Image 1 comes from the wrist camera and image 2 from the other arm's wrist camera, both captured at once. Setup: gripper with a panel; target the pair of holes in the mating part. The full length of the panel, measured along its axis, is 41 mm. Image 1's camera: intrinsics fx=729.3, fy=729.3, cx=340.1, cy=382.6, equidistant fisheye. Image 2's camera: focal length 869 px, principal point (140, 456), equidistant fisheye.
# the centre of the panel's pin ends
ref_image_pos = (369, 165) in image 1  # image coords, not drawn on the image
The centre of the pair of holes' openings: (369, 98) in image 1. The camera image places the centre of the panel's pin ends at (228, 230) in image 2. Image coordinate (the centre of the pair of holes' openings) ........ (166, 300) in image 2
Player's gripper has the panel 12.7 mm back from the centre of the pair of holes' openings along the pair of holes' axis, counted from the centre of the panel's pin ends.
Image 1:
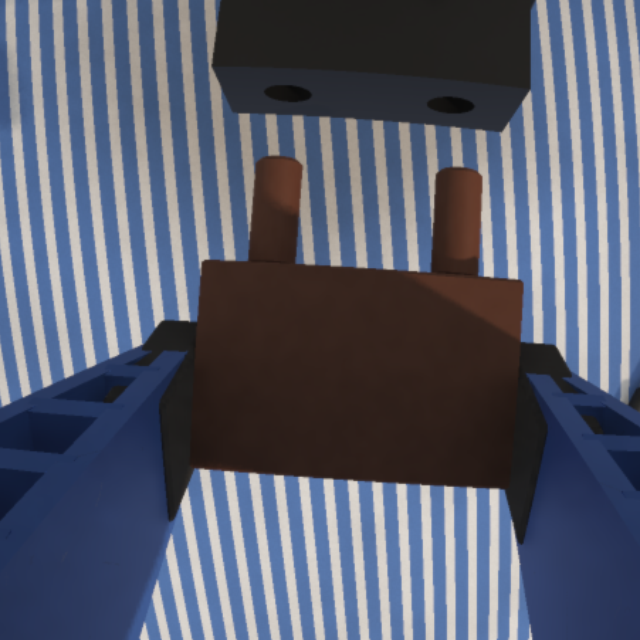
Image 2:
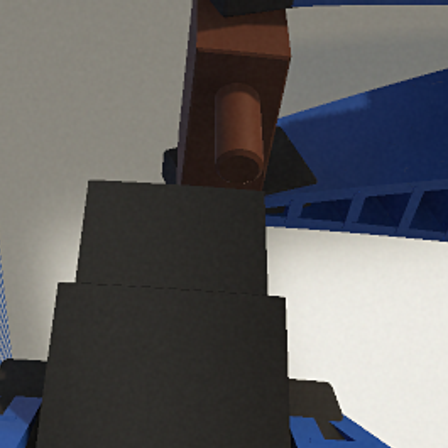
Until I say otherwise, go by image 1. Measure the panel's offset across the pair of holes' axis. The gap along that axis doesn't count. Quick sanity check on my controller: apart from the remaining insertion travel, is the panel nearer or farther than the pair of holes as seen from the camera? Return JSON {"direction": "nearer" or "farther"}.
{"direction": "nearer"}
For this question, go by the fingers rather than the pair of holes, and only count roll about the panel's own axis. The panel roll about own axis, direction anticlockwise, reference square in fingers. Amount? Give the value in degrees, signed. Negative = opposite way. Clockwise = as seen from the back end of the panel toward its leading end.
0
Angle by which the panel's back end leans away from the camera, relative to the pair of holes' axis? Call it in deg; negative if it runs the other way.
0
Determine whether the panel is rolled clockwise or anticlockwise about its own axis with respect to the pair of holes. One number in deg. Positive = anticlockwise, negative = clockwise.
1
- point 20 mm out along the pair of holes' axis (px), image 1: (360, 229)
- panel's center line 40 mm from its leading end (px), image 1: (349, 467)
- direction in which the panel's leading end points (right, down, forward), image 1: [0.06, -1.00, -0.03]
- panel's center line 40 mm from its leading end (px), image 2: (224, 55)
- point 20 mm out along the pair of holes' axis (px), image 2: (172, 191)
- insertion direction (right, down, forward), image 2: [-0.06, 0.89, -0.45]
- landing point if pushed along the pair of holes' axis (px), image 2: (228, 302)
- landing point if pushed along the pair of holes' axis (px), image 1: (375, 78)
